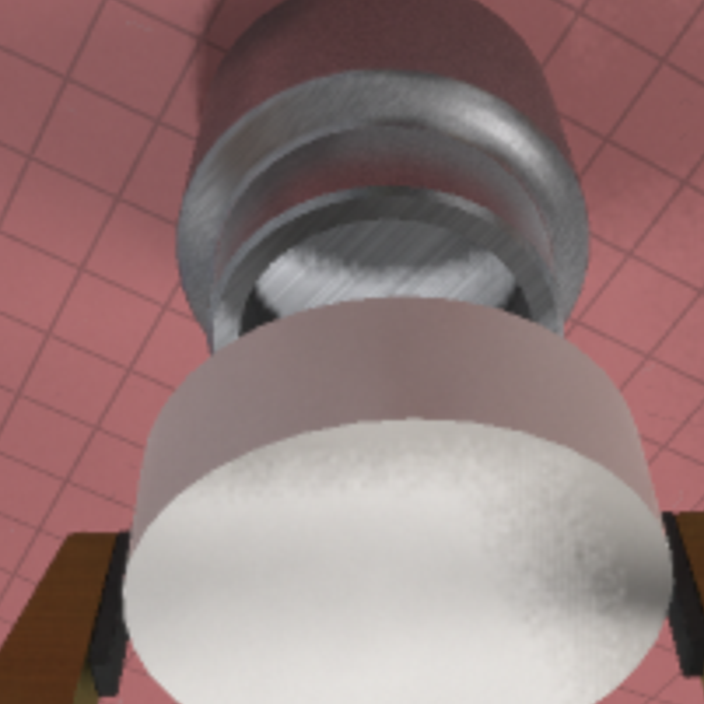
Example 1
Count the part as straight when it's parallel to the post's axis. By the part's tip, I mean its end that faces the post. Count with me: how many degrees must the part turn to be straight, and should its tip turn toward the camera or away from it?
2 degrees, away from the camera.
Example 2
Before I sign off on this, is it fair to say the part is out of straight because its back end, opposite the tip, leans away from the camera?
Yes
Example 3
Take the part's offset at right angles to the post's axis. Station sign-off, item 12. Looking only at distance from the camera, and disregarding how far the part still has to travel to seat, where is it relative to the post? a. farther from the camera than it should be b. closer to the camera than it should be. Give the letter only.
b
